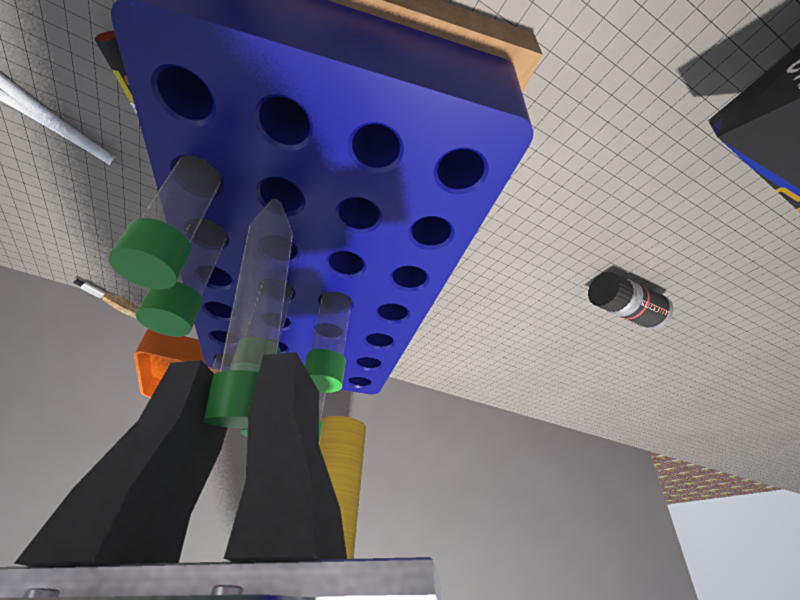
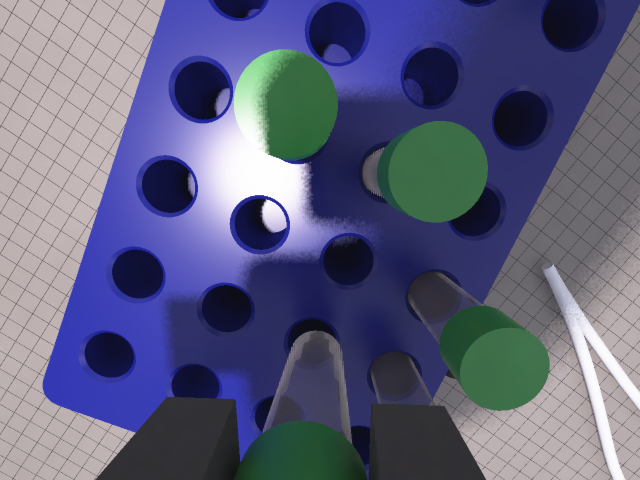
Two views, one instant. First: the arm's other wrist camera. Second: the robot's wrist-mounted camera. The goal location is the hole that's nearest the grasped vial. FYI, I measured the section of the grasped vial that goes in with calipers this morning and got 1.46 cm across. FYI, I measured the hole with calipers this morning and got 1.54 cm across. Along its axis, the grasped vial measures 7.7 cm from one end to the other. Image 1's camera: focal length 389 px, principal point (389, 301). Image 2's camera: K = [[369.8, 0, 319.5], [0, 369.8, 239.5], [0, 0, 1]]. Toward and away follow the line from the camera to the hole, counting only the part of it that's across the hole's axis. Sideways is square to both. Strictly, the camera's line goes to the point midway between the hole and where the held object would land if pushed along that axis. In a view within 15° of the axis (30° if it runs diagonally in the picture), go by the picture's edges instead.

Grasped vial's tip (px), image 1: (276, 202)
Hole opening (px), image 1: (280, 197)
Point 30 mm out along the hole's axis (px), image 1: (258, 258)
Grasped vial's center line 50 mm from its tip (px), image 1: (254, 329)
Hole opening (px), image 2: (311, 343)
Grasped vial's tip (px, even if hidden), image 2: (317, 343)
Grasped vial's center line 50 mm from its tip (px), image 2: (308, 426)
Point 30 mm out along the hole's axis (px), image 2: (311, 402)
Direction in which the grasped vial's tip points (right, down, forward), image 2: [0.03, -0.01, 1.00]
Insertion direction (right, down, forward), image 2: [-0.02, -0.18, 0.98]
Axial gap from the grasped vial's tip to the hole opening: 1.5 mm
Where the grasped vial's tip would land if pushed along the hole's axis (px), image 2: (317, 341)
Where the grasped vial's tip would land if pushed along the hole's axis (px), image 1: (276, 199)
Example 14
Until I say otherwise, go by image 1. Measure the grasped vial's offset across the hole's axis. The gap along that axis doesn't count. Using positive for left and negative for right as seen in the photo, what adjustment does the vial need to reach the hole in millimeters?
-0.9 mm
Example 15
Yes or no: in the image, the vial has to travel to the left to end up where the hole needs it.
No
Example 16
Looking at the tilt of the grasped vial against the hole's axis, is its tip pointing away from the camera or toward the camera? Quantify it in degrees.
Toward, 6.4 degrees
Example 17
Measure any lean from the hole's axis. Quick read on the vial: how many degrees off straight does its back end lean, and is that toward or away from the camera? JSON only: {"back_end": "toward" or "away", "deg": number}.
{"back_end": "away", "deg": 6.4}
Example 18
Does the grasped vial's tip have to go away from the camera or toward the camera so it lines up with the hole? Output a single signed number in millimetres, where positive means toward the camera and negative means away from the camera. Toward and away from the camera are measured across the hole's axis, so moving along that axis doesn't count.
1.8
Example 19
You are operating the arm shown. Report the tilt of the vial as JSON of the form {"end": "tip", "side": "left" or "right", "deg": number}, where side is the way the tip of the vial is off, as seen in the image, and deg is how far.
{"end": "tip", "side": "left", "deg": 7.6}
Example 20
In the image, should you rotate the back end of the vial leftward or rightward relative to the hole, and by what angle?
Leftward, 7.6°
